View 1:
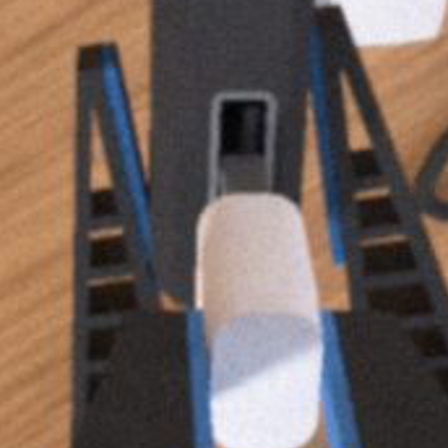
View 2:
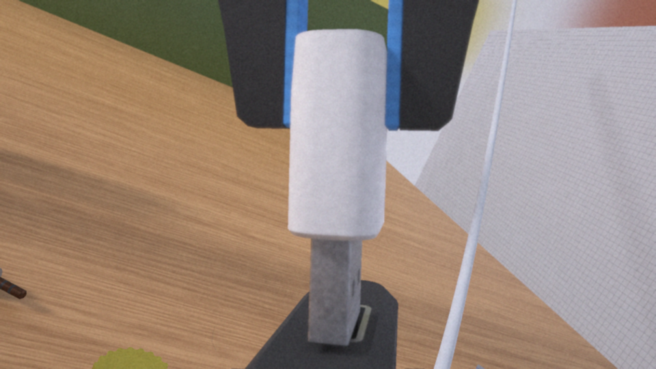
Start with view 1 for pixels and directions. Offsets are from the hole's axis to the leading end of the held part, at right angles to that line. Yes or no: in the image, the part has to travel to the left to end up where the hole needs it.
No
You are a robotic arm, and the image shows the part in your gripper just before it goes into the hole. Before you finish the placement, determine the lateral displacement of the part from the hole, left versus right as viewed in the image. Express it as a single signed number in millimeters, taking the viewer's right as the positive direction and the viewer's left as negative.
-0.9 mm
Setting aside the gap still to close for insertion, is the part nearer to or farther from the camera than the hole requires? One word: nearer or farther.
farther
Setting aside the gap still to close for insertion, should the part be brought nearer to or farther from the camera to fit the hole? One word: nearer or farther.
nearer
